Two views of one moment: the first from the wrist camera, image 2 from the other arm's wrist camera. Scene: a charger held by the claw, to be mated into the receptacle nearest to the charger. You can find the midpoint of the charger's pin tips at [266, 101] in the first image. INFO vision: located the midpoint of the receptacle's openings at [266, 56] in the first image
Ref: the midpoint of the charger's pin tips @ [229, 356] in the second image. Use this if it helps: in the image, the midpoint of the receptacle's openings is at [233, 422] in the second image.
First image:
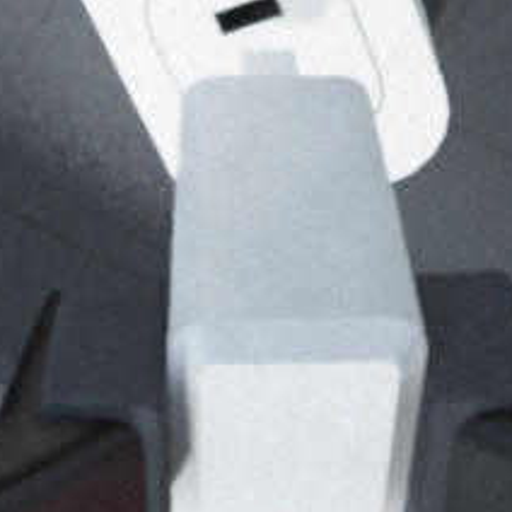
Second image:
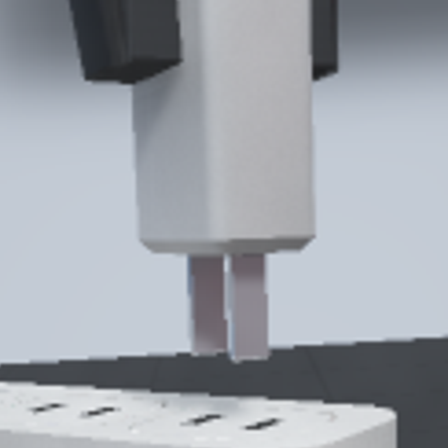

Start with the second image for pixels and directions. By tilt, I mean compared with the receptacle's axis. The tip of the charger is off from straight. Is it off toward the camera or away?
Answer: toward

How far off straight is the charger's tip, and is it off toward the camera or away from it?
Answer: 2°, toward the camera

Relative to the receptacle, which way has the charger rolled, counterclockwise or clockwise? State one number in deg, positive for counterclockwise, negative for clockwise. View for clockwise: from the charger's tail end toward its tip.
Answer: -22

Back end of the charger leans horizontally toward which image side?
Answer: Right

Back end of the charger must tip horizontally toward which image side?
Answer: Left

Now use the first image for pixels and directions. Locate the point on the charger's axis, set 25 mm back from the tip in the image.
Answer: [276, 228]

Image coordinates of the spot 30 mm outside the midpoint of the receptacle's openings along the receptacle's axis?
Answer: [266, 196]

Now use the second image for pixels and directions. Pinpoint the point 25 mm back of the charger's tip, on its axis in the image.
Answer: [223, 200]

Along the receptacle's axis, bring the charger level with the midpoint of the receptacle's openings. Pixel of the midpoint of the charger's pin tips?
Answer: [233, 422]

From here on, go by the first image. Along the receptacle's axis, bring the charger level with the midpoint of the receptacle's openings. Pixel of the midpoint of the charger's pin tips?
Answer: [267, 56]
